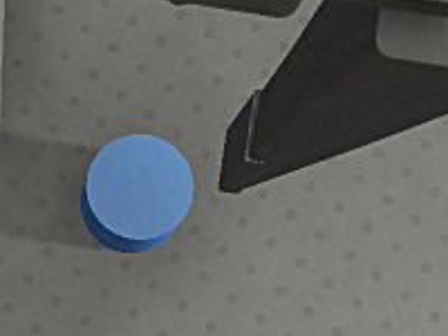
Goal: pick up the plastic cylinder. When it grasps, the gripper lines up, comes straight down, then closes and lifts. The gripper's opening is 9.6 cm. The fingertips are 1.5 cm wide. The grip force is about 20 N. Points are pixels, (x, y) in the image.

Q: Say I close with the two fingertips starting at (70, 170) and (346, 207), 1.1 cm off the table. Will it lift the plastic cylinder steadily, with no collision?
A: Yes.
